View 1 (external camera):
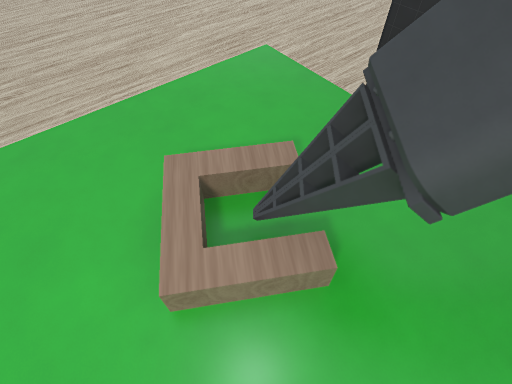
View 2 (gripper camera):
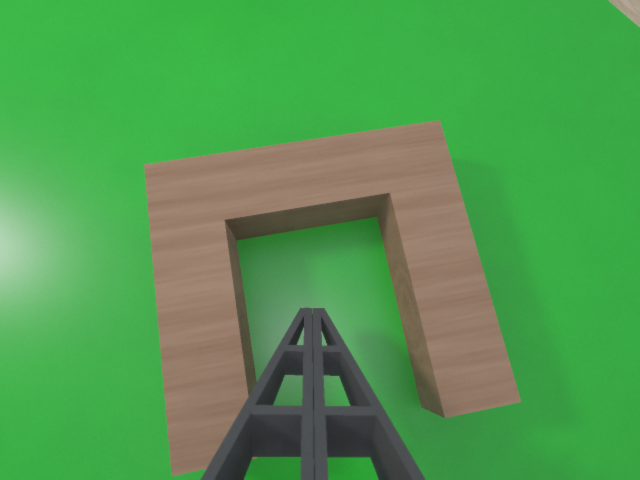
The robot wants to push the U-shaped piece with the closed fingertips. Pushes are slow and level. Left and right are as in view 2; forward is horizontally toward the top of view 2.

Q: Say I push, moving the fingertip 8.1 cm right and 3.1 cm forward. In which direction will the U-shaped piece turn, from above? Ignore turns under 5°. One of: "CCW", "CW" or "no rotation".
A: CCW

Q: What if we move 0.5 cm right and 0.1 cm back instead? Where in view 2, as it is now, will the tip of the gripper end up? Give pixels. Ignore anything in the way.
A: (326, 315)

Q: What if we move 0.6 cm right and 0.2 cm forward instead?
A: (328, 307)
